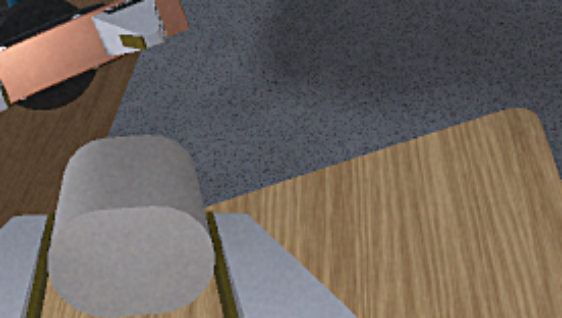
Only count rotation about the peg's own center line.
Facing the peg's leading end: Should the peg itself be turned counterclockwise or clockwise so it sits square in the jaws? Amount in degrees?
Counterclockwise, 4°
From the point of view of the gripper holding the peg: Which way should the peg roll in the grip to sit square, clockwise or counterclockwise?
Clockwise
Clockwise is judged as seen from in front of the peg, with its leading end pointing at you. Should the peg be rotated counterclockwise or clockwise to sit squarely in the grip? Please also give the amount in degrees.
Counterclockwise, 4°
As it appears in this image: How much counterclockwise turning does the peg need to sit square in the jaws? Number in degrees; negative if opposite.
-4
